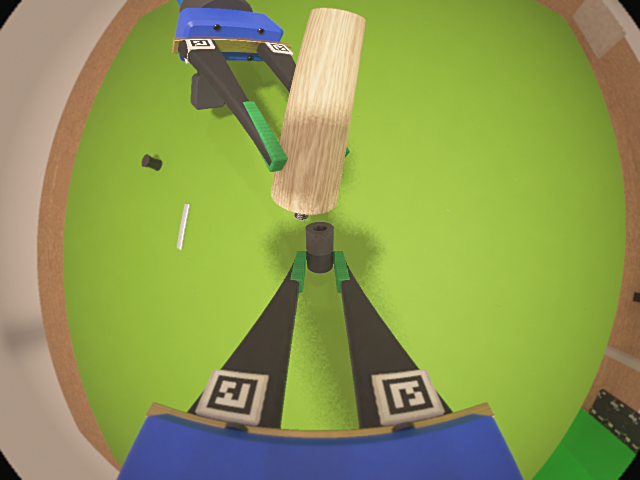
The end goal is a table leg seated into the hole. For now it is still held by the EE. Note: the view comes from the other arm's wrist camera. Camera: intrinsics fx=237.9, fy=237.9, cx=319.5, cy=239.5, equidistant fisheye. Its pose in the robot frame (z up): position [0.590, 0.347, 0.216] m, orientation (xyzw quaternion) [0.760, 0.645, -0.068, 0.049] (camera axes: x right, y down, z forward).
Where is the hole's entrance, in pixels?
(319, 227)
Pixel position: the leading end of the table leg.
(301, 216)
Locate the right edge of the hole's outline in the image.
(326, 227)
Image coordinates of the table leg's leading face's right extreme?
(308, 217)
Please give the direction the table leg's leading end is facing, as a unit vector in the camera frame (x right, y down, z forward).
[-0.17, 0.74, 0.65]
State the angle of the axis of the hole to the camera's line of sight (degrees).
64.8 degrees
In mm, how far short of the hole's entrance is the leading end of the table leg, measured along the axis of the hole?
13.3 mm
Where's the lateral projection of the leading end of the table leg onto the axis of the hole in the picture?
(319, 207)
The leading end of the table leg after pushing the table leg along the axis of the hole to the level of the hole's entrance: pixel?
(302, 238)
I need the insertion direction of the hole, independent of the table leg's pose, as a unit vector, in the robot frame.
[0.85, -0.21, -0.48]
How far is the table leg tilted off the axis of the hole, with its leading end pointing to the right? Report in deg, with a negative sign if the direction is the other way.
-9.9
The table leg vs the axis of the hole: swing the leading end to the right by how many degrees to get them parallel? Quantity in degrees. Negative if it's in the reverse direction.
9.9
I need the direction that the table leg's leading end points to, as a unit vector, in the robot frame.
[0.68, -0.40, -0.62]
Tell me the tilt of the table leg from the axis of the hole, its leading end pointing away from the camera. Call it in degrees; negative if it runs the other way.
13.5
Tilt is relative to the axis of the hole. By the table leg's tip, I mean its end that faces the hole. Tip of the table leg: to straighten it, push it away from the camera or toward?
Toward
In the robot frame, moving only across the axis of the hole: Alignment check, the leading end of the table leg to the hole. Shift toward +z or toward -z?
-z
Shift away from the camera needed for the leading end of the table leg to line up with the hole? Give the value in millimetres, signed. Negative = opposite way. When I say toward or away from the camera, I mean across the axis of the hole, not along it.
13.7
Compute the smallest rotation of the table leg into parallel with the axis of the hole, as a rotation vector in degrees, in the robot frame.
[3, -12, 11]
